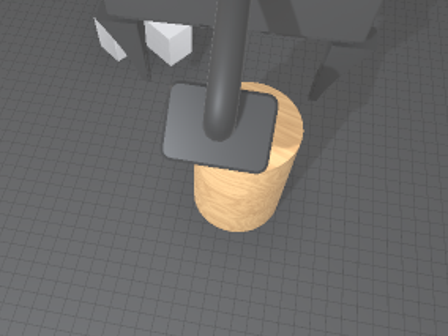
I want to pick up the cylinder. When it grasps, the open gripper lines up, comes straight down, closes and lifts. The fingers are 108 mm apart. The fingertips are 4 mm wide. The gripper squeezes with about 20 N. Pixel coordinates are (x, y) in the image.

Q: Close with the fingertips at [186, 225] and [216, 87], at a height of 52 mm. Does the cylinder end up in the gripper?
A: No.
